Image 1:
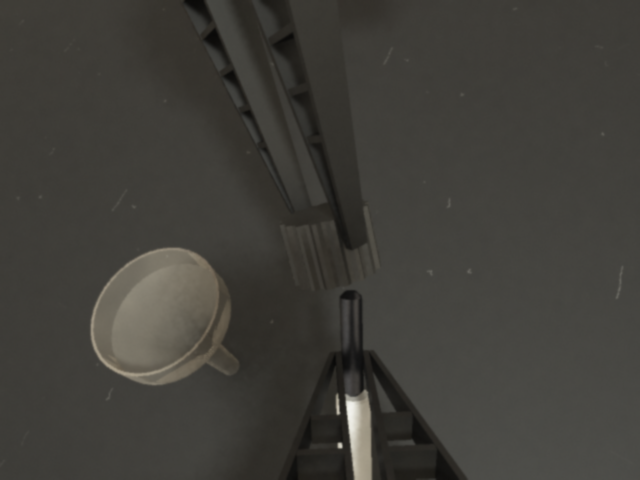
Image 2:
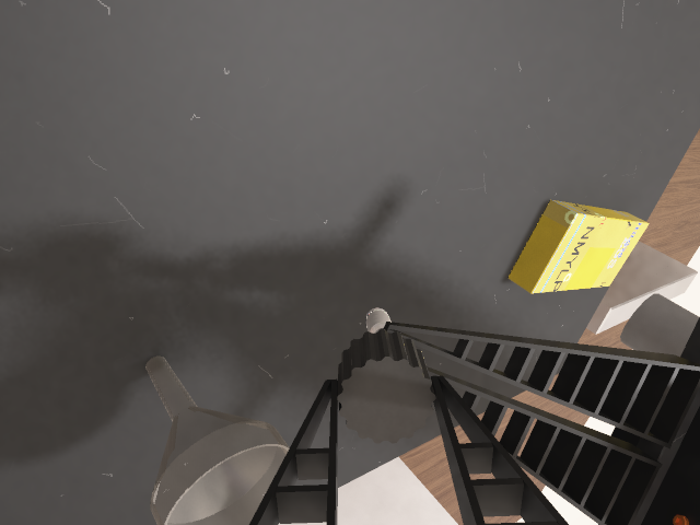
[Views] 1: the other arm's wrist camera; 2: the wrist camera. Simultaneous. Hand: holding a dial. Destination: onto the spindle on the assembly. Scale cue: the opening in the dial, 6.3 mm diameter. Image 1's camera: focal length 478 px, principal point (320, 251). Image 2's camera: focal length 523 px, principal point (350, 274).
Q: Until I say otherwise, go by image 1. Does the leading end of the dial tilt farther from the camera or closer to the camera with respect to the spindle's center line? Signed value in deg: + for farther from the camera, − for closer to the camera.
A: 6
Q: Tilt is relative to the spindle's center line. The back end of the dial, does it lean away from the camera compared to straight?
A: No
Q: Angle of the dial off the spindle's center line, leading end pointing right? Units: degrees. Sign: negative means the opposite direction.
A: 11
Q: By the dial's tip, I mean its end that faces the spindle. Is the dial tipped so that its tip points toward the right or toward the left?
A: Its tip points toward the right.
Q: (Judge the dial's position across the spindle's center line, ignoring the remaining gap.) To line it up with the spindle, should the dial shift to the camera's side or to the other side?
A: the camera's side
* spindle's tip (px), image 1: (350, 291)
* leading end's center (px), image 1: (337, 272)
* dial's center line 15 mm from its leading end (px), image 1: (324, 217)
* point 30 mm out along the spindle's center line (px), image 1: (347, 176)
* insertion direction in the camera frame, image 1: [0.04, 0.98, 0.20]
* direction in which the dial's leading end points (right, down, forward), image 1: [0.23, 0.93, 0.28]
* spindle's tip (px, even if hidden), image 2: (390, 356)
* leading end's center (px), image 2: (381, 369)
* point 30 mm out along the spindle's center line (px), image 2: (401, 387)
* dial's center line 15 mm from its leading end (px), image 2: (386, 398)
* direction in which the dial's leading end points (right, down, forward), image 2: [-0.01, -0.29, 0.96]
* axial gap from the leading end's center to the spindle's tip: 5.0 mm
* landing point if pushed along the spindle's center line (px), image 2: (380, 364)
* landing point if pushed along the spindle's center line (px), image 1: (338, 290)
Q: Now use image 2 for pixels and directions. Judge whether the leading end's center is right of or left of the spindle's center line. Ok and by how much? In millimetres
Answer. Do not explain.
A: left, 2.6 mm
